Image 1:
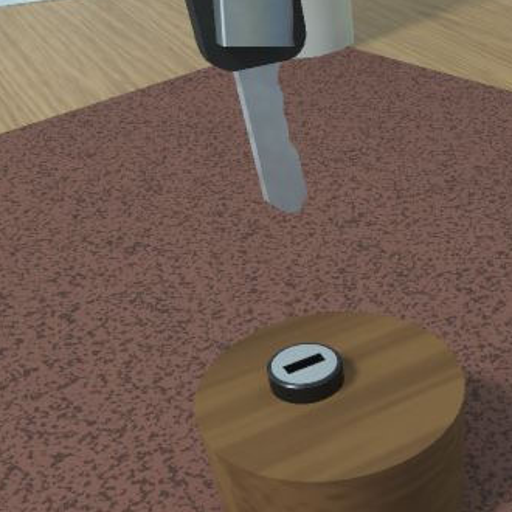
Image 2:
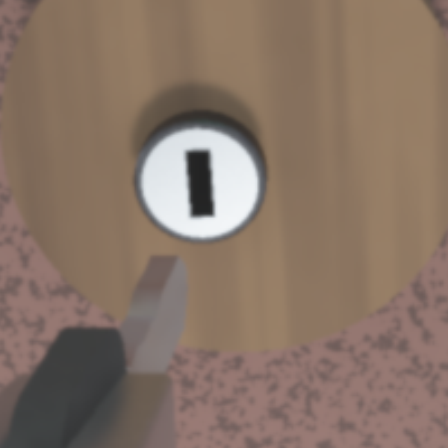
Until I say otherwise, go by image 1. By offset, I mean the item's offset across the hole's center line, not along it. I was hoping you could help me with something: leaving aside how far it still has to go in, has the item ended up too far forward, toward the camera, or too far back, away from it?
back
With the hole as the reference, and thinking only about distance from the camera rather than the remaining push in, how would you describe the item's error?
Further from the camera than the target
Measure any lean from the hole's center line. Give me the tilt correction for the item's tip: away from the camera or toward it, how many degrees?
Away from the camera, 6°
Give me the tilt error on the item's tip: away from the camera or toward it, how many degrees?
Toward the camera, 6°
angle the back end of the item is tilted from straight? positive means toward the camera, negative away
-6°
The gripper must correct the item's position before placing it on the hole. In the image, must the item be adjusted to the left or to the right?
To the left
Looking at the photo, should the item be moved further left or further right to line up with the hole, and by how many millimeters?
Further left, 3 mm
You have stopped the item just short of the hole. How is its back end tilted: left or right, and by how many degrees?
Left, 3°
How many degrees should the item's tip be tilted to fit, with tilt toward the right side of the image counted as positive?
-3°
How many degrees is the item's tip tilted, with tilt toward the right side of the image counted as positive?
3°
